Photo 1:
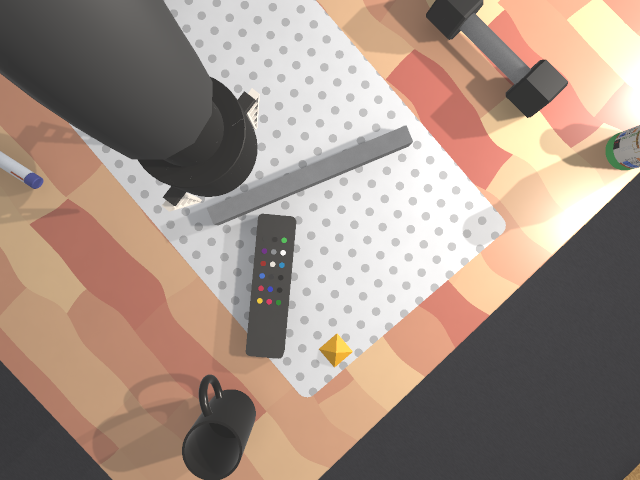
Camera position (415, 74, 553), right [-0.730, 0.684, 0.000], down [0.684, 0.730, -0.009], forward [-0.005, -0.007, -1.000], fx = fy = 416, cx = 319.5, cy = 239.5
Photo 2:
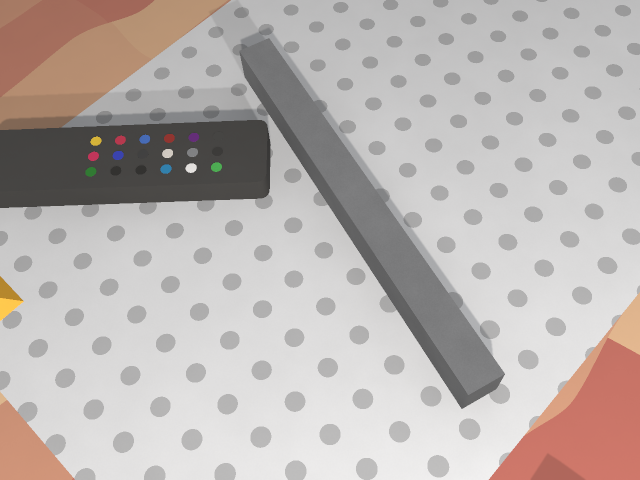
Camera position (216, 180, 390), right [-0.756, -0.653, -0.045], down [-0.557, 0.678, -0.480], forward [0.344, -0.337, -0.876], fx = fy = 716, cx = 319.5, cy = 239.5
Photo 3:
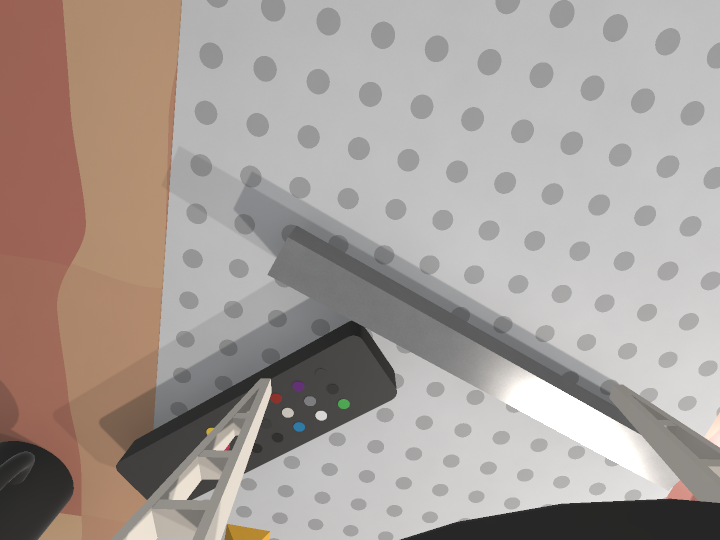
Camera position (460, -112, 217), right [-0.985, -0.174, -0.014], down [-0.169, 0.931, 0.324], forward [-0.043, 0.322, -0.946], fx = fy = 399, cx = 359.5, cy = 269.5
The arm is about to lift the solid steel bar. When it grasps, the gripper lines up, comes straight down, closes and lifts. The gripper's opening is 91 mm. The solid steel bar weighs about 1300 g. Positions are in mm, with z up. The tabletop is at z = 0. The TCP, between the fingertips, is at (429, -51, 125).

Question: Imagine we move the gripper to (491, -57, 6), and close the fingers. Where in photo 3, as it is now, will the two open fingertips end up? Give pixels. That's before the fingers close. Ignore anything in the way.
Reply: (207, 227) and (376, 229)

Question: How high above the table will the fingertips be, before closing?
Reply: 6 mm

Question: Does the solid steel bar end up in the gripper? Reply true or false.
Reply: false

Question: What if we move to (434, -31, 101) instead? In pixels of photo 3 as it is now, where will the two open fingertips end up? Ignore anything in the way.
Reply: (267, 388) and (532, 393)

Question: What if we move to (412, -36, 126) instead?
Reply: (327, 441) and (652, 447)

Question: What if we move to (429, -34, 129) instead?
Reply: (262, 444) and (594, 450)

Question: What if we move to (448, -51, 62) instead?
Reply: (259, 287) and (478, 290)

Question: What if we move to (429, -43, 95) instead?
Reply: (288, 352) and (550, 356)

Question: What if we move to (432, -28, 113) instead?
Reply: (263, 420) and (551, 425)

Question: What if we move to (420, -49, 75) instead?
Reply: (323, 318) and (557, 321)
